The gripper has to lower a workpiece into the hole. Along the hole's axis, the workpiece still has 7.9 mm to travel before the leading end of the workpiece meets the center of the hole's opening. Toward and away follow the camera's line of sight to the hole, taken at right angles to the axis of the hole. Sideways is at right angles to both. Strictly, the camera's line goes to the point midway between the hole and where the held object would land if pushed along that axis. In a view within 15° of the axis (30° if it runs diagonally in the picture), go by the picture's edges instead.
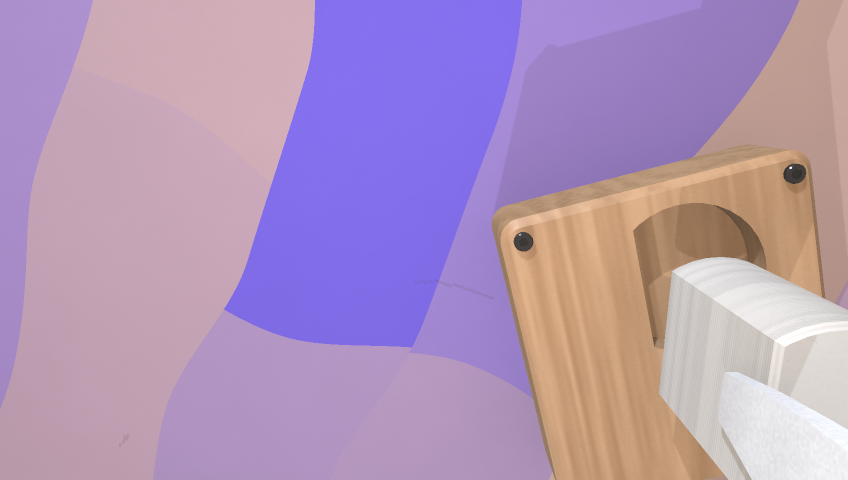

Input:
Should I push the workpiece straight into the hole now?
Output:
Not yet. Roll the workpiece 15° counterclockwise, as seen from its rear end. Shift the workpiece 7.4 mm up in the image and 8.8 mm towards the camera. Then slide it straight in.
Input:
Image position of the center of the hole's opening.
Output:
[687, 279]
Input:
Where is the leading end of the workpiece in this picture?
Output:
[708, 332]
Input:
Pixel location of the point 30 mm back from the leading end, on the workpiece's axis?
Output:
[781, 390]
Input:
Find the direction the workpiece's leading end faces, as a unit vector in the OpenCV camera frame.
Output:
[0.01, -0.24, 0.97]
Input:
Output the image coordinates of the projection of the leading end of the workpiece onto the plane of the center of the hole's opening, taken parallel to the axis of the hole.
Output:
[694, 320]
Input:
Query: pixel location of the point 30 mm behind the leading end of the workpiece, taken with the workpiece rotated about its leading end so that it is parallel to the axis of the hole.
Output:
[780, 390]
